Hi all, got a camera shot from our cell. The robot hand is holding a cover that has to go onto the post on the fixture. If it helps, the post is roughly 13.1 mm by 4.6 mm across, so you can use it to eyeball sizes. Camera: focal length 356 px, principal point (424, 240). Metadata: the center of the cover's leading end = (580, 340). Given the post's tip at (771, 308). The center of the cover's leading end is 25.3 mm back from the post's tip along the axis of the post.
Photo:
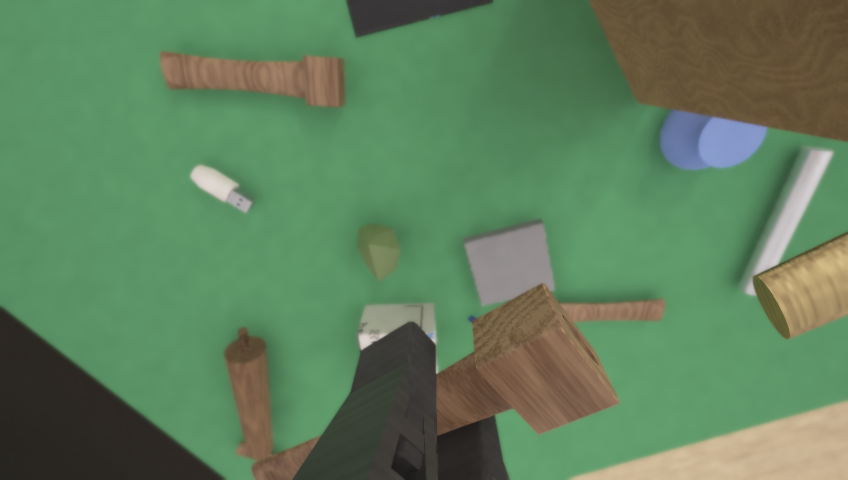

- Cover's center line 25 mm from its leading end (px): (467, 393)
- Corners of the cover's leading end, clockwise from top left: (542, 280), (595, 350), (622, 405), (561, 327)
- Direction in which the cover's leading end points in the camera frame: [0.78, -0.53, -0.33]
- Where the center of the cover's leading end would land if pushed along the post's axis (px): (725, 269)
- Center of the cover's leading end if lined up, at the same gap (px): (604, 382)
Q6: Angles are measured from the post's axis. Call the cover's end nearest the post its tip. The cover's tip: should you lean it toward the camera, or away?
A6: away
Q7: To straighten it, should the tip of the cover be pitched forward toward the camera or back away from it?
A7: The tip should be pitched back away from the camera.
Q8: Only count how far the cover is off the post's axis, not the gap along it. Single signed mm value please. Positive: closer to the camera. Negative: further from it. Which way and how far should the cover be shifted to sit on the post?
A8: 4
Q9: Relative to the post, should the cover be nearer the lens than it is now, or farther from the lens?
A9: Nearer
